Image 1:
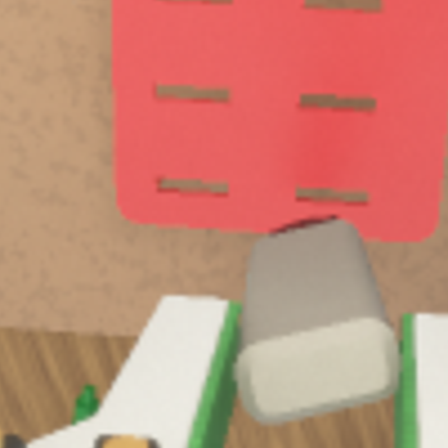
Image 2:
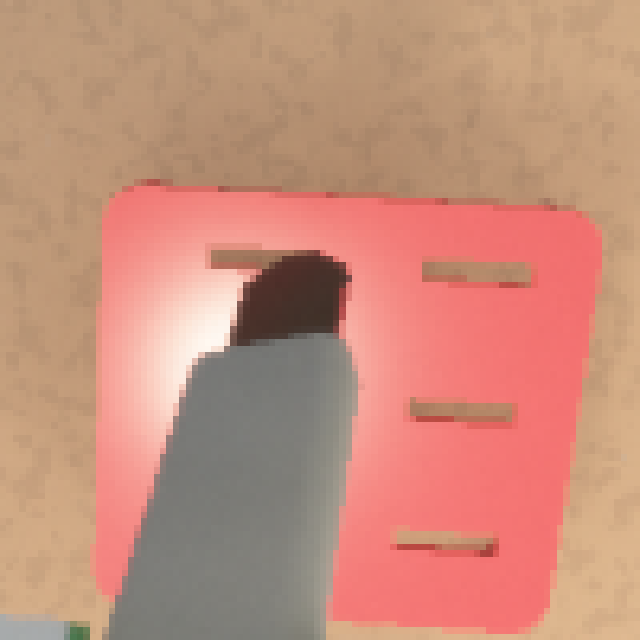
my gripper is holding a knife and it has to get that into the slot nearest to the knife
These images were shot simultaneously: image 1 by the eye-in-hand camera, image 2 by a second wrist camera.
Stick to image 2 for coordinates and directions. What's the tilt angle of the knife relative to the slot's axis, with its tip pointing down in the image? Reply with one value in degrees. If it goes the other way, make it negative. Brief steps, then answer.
Tip at [302, 256]
50 mm back along its center line: [261, 434]
If it were straight, that would be at [300, 357]
The difference has a component of 81.6 px down in the image
At about 8.18 px/mm, that's 81.6 / 8.18 = 10.0 mm
Its rear end leans asin(10.0 / 50) = 12° that way, so its tip points up in the image
So: -12

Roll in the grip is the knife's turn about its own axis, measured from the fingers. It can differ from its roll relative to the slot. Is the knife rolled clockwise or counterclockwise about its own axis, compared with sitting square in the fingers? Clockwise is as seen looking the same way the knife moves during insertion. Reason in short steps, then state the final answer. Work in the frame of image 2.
Across its tip, its midline runs from [285, 259] to [319, 253]
Square in the fingers, that would run from [284, 254] to [319, 257]
So it's rolled about 16° counterclockwise
So: counterclockwise

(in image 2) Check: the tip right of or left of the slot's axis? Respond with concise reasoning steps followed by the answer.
Tip at [302, 256], slot at [264, 260]
Gap along the axis ≈ 8.5 mm
Pushed straight in, it lands at [302, 242]
Its miss has a component of 37.8 px right
Scale that way ≈ 6.77 px/mm
Offset = 37.8 / 6.77 = 5.6 mm
So: right

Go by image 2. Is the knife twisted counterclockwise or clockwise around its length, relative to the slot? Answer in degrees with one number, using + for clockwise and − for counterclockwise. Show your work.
Across its tip, its midline runs from [285, 259] to [319, 253]
Matched to the slot, that would run from [284, 254] to [319, 257]
So it's rolled about 16° counterclockwise
So: -16

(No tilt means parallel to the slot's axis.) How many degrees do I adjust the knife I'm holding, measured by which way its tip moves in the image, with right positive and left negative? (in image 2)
-5°

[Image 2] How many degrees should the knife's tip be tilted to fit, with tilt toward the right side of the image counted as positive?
-5°

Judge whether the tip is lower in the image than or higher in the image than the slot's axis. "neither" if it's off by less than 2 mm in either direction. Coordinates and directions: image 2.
higher

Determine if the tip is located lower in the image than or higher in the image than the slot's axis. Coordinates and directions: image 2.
higher
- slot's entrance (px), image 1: [331, 196]
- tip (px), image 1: [304, 221]
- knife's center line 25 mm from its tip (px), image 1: [306, 244]
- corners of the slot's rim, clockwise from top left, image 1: [295, 186], [369, 191], [368, 206], [294, 201]
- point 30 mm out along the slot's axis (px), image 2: [258, 313]
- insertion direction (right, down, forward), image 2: [0.08, -0.40, 0.91]
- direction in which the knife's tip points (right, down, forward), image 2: [0.16, -0.57, 0.80]
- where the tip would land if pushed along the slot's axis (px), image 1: [306, 207]
